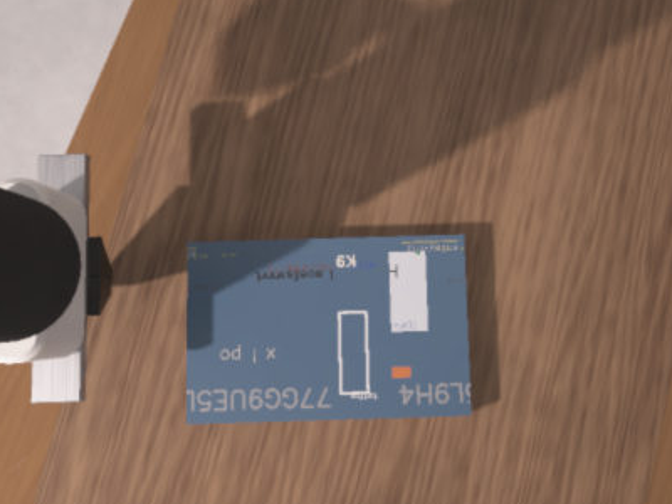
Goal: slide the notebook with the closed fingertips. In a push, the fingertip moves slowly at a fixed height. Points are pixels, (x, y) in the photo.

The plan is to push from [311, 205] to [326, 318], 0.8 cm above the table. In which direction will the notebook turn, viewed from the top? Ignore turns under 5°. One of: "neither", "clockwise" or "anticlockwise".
neither
